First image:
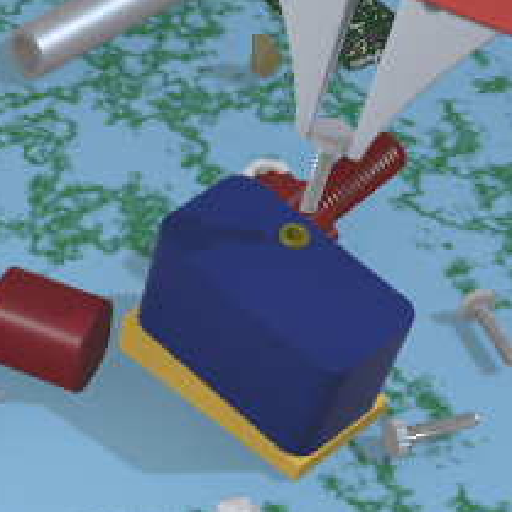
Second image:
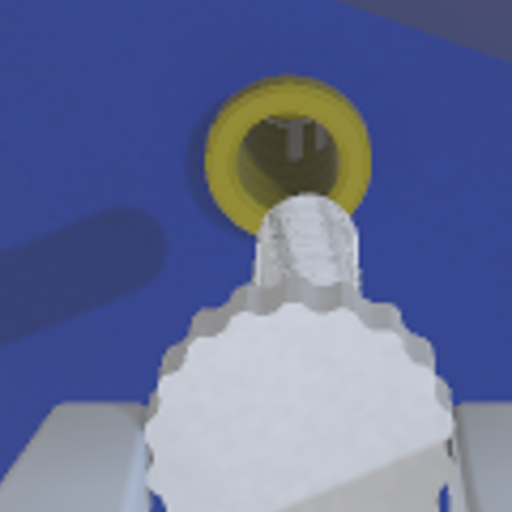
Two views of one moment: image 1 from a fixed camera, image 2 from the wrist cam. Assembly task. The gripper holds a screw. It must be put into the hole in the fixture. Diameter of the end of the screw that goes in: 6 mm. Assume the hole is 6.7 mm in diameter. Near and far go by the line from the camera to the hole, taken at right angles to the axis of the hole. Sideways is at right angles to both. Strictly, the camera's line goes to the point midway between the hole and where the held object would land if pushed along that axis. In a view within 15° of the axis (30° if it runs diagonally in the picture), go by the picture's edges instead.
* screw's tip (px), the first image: (307, 208)
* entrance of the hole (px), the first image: (295, 233)
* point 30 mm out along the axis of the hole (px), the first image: (317, 171)
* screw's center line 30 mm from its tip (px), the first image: (331, 140)
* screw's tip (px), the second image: (307, 240)
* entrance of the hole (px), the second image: (288, 165)
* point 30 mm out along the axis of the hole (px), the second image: (285, 344)
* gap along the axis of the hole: 13.4 mm
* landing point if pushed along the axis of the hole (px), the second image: (307, 168)
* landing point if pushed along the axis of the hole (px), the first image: (298, 235)

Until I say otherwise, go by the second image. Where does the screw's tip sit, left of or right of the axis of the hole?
right

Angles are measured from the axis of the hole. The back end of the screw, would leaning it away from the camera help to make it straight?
Yes

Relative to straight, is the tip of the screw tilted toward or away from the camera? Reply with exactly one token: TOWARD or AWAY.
AWAY
